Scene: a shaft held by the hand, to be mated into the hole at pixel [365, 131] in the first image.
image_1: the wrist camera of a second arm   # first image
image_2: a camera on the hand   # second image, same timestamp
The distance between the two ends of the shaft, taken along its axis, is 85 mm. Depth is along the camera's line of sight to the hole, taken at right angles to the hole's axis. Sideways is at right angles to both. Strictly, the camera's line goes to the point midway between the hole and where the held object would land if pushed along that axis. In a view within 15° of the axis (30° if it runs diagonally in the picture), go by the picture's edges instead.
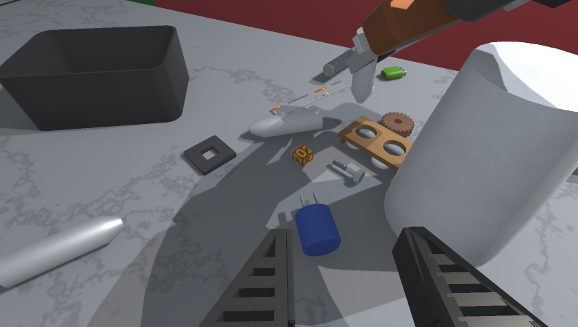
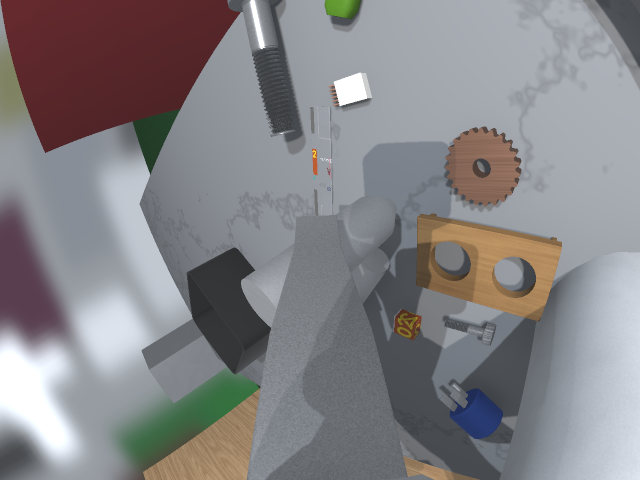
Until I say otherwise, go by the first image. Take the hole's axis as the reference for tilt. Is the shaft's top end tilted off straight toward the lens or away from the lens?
Toward the lens, 4 degrees.
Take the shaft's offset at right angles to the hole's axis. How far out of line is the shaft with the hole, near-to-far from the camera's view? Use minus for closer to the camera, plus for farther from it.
+42 mm
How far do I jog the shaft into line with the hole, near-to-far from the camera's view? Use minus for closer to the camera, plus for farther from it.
-42 mm
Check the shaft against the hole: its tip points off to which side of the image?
Right
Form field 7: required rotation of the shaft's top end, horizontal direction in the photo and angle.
Right, 4°
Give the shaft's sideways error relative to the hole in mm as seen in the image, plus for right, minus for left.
-15 mm
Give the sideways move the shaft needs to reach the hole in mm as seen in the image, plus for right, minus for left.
+15 mm
